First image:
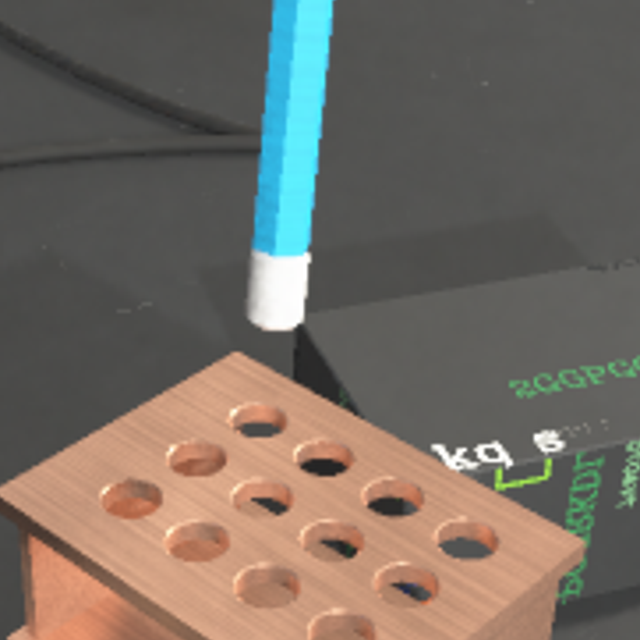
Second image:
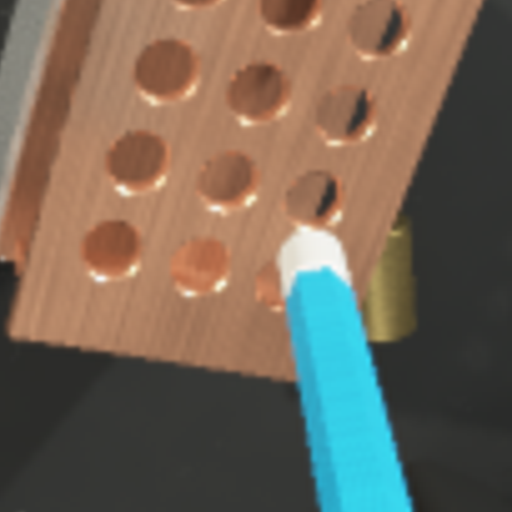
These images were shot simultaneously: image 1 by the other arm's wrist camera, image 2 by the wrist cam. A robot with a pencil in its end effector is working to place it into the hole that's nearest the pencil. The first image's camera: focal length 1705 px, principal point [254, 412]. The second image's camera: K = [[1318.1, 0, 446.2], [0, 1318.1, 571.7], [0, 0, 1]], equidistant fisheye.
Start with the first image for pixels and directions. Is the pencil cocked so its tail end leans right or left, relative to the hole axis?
Right
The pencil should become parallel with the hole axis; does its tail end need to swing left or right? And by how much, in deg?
4° left
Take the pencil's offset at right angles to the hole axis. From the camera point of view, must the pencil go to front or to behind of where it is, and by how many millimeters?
To behind, 3.8 mm
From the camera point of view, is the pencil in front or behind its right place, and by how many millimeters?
In front, 3.8 mm
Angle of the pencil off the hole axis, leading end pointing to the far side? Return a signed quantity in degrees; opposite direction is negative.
-10
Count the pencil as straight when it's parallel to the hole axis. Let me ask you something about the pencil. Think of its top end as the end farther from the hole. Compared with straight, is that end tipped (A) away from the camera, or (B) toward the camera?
A
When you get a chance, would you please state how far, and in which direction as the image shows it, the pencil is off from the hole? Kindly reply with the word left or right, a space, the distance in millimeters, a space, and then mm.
right 1.1 mm
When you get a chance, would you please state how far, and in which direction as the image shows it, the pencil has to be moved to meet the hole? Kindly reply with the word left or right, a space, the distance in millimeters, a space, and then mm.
left 1.1 mm
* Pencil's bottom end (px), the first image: [273, 321]
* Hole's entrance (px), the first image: [262, 497]
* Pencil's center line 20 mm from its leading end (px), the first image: [284, 203]
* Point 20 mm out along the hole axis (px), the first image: [264, 405]
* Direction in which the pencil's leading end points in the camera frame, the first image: [-0.08, 0.90, 0.43]
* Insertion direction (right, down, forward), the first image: [-0.02, 0.81, 0.59]
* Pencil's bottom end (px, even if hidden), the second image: [310, 256]
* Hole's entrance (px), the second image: [229, 182]
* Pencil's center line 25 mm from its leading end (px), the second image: [327, 337]
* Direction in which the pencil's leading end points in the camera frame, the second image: [-0.18, -0.62, 0.76]
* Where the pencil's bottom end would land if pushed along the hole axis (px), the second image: [246, 166]
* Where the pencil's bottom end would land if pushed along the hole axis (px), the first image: [268, 511]
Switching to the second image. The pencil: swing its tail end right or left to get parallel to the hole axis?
Right
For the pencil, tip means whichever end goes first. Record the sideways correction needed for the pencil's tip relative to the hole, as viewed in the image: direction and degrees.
Left, 11°
